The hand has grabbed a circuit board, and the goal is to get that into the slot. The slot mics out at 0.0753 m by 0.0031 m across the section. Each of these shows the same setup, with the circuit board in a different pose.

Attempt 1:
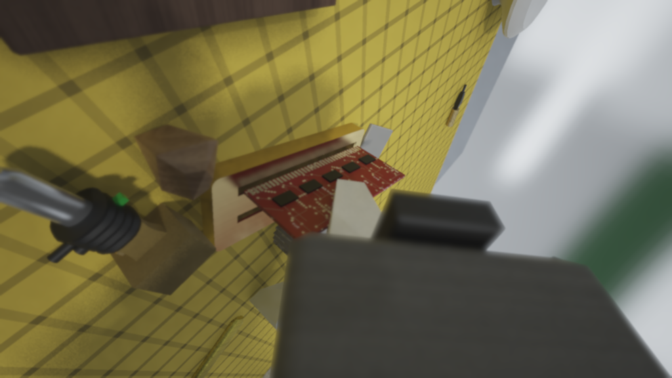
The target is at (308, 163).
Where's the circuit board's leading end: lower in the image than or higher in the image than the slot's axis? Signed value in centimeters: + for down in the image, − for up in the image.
-0.02
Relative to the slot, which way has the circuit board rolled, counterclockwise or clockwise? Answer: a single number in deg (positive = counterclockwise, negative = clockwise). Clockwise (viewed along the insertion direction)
0
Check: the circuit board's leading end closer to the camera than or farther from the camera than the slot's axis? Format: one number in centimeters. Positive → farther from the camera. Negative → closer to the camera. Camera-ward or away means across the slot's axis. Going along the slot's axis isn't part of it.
0.03
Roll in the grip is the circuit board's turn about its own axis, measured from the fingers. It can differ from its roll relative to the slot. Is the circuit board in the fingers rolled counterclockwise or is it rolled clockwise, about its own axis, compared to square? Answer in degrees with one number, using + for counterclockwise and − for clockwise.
-6
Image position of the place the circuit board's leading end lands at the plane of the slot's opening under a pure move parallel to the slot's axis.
(309, 163)
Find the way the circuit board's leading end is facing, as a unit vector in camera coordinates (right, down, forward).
[-0.74, -0.53, 0.41]

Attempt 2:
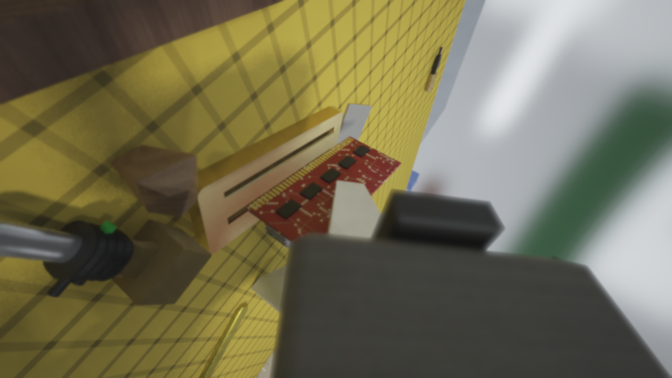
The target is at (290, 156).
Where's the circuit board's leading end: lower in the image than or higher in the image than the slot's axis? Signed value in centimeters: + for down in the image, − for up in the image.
0.00
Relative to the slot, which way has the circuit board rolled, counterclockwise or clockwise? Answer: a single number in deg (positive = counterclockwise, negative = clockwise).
0
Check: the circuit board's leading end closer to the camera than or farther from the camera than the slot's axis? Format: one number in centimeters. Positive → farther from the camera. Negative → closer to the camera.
0.00
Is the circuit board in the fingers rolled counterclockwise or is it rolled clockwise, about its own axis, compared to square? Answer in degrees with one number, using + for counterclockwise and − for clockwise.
0
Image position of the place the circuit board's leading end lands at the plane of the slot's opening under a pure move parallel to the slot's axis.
(290, 156)
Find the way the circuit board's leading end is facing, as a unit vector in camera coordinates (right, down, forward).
[-0.81, -0.49, 0.32]

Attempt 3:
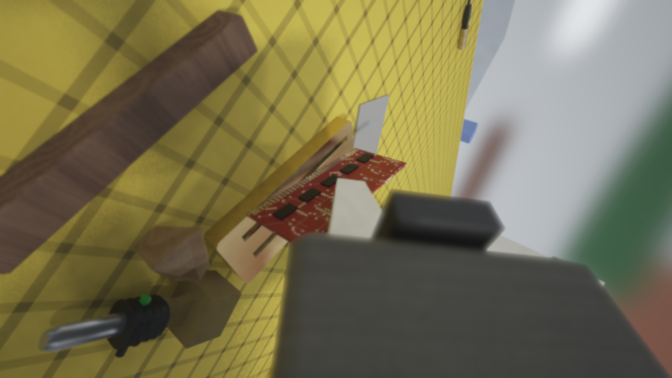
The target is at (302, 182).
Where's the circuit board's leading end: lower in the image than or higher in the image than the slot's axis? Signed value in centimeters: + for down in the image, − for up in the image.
-0.42
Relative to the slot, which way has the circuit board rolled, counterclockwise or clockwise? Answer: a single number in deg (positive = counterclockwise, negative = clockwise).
-14
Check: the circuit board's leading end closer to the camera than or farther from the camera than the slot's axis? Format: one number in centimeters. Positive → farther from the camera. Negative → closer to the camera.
0.06
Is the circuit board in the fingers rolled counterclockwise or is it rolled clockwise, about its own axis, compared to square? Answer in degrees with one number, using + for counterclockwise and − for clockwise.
1
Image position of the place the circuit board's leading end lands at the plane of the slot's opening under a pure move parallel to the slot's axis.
(306, 174)
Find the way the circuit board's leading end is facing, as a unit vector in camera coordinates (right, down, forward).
[-0.78, -0.32, 0.55]

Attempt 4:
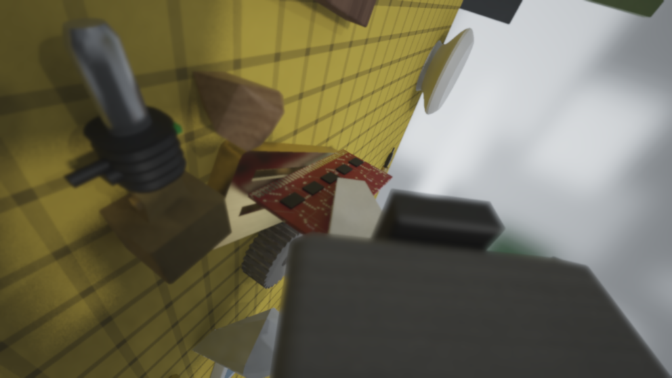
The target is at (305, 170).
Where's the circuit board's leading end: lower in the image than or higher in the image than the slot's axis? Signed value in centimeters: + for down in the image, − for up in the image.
-0.13
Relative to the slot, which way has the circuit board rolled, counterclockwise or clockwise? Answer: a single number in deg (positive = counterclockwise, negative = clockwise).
16
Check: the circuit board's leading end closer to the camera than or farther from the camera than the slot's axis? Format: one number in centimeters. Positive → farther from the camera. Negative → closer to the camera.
-0.26
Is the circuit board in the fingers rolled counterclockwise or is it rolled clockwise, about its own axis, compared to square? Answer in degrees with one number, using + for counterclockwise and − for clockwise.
-13
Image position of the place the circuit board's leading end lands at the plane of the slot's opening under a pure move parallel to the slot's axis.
(304, 166)
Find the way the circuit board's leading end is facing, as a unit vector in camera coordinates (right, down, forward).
[-0.82, -0.50, 0.27]

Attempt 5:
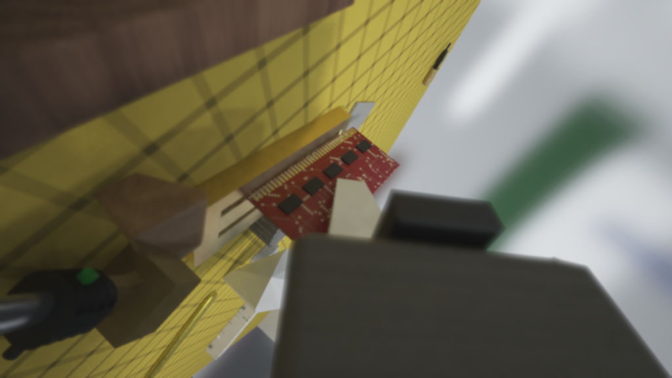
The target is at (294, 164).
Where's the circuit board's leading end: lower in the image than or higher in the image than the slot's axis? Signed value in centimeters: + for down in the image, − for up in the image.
-0.73
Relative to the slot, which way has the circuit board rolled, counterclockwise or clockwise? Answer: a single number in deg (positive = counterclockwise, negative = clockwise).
0
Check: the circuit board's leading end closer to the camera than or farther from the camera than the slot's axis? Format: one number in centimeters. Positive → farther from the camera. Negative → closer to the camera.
0.63
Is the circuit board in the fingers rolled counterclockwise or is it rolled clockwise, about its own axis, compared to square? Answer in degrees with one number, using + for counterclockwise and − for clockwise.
0
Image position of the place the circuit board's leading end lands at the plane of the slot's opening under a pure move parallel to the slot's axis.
(308, 154)
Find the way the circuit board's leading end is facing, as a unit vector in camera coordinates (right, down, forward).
[-0.75, -0.65, 0.14]

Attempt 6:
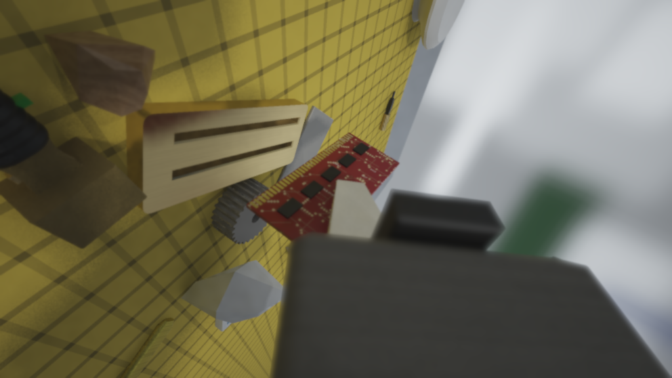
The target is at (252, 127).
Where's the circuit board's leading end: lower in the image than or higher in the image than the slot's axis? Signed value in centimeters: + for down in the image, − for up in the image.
0.18
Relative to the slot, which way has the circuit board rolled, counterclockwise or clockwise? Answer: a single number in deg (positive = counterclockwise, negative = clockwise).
16
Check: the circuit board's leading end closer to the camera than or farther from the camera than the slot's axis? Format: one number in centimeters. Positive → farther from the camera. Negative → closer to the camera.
0.77
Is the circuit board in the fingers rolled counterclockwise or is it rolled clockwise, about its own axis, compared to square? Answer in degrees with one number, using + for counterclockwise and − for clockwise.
0
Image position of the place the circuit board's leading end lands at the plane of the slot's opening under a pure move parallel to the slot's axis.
(259, 135)
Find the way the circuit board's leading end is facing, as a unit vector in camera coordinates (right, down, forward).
[-0.81, -0.54, 0.24]

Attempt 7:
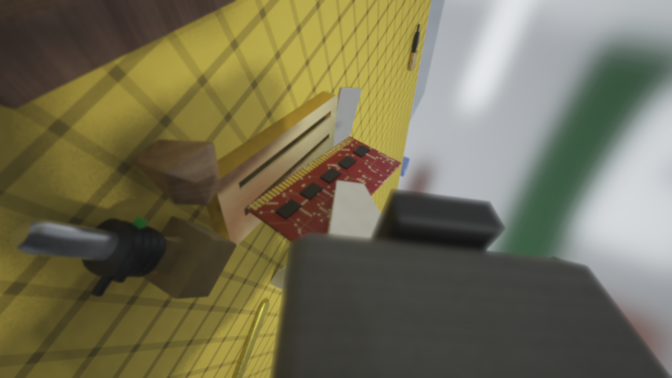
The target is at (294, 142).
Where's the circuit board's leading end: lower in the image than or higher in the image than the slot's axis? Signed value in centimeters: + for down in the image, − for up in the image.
0.81
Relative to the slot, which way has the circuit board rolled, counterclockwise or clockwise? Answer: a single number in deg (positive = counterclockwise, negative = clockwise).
-2
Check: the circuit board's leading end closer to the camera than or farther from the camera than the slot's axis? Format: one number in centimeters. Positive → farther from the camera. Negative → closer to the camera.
-0.23
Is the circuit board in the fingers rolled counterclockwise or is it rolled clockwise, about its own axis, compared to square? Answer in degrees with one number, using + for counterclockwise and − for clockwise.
0
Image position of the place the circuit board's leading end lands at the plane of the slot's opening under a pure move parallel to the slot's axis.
(286, 157)
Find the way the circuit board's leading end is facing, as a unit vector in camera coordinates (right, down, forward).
[-0.81, -0.49, 0.32]

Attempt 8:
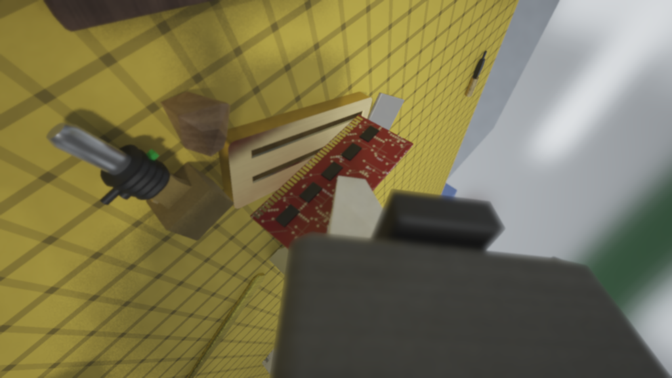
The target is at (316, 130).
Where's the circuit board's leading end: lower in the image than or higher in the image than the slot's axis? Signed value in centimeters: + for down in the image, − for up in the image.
1.36
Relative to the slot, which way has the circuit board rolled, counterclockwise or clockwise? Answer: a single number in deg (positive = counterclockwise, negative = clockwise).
20
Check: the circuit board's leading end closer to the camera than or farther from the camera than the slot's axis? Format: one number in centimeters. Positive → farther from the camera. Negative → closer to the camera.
-0.96
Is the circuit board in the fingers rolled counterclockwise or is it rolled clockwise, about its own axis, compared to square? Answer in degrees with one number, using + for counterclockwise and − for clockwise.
20
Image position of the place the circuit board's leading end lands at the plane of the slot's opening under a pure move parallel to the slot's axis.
(291, 145)
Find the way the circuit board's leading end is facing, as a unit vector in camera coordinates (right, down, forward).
[-0.77, -0.52, 0.37]
